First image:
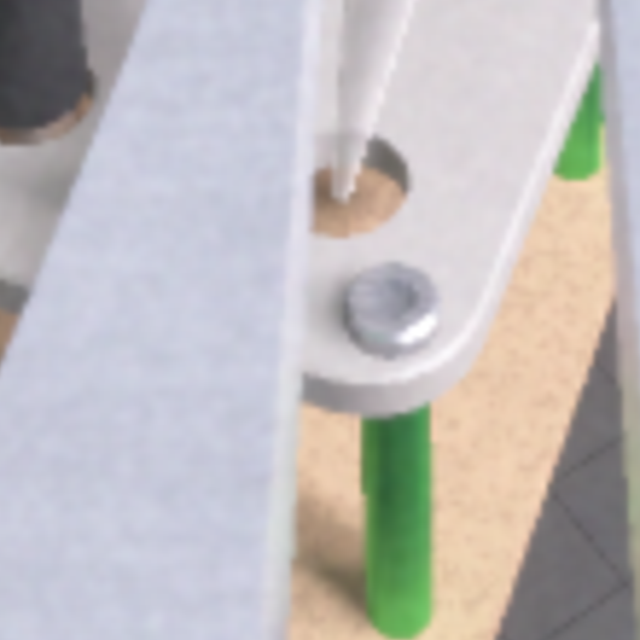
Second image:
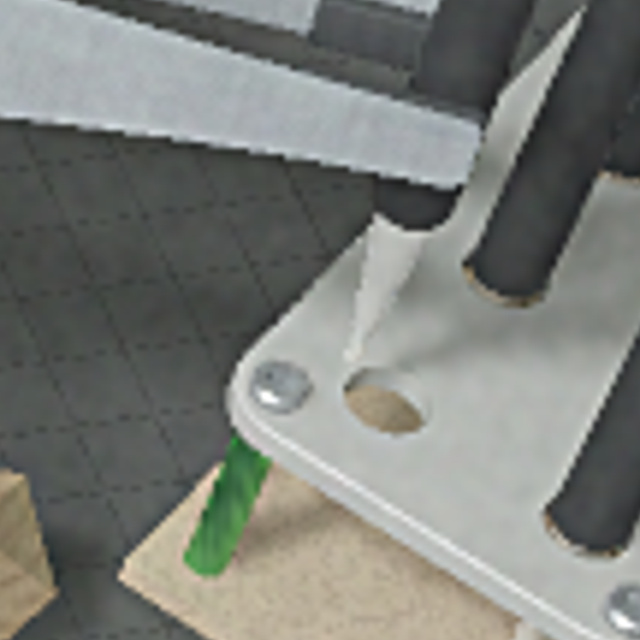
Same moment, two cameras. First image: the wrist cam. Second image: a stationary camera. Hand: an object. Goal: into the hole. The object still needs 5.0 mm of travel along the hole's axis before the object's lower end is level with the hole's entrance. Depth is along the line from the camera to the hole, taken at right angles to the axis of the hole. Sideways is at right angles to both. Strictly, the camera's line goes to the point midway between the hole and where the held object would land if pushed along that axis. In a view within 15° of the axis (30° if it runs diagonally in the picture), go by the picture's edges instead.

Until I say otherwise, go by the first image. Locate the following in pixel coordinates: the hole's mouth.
(342, 182)

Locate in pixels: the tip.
(340, 192)

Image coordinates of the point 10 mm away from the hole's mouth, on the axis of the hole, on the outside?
(338, 80)

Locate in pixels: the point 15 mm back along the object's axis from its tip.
(370, 39)

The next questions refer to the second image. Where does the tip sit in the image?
(352, 357)

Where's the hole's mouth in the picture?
(388, 400)

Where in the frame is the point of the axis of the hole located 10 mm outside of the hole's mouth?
(414, 343)

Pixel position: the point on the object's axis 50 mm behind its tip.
(449, 101)

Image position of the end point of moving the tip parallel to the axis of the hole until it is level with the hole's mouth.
(340, 385)

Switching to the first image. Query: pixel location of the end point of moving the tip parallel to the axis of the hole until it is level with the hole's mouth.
(342, 243)

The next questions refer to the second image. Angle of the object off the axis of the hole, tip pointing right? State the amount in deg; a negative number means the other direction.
1

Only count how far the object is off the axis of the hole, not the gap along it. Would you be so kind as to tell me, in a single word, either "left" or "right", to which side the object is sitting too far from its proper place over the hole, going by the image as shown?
left

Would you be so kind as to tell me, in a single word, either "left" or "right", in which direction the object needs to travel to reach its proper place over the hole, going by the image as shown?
right

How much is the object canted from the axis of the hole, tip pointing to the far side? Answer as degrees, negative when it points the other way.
9

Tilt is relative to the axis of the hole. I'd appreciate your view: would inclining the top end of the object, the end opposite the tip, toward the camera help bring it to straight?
No

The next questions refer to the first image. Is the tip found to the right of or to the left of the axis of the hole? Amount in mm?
left, 0.2 mm

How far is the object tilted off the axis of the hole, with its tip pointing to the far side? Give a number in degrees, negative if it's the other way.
3
